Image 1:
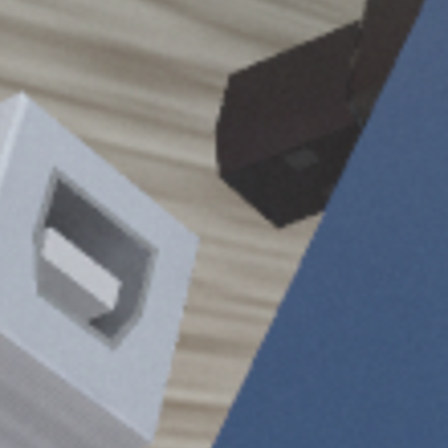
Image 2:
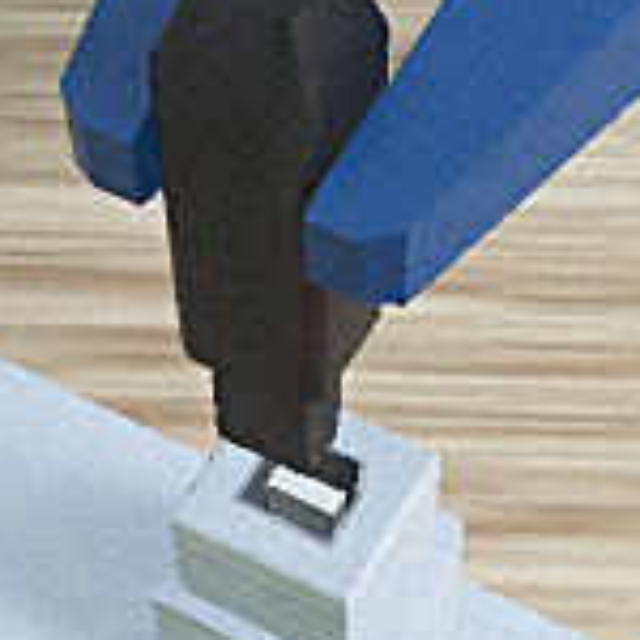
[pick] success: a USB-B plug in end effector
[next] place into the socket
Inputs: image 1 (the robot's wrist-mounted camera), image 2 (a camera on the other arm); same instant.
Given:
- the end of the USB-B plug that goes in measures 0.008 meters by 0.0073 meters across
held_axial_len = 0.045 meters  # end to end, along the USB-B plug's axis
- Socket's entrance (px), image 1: (91, 264)
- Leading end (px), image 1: (256, 158)
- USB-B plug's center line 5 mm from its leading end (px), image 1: (321, 132)
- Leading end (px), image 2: (286, 424)
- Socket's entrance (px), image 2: (306, 483)
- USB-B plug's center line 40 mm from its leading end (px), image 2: (268, 34)
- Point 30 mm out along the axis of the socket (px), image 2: (296, 261)
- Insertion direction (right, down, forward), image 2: [0.03, 0.54, 0.84]
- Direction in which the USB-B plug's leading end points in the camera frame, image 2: [0.02, 0.57, 0.82]
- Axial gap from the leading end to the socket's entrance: 13 mm
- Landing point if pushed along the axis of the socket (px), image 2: (291, 509)
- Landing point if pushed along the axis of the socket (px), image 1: (98, 228)

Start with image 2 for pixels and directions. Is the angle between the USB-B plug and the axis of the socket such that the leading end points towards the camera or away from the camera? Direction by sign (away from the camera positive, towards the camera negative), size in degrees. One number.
-2

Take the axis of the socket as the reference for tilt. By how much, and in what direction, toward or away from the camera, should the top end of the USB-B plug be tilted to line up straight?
2° toward the camera

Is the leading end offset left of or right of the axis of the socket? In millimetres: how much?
Left, 1 mm

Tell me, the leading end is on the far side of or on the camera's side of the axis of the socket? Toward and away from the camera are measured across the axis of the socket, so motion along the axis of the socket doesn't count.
Camera's side

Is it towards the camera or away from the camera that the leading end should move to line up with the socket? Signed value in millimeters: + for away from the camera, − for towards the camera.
+2

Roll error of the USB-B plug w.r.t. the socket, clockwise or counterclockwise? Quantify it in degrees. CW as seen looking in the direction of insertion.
0°
